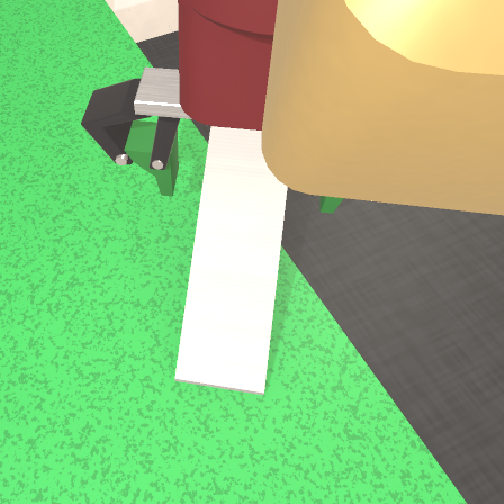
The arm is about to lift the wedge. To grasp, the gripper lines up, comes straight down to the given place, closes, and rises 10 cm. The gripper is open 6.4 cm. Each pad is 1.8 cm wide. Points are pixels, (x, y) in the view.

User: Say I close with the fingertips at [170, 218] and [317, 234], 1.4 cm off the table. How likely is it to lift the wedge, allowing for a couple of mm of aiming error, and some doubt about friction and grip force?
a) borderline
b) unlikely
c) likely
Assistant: c
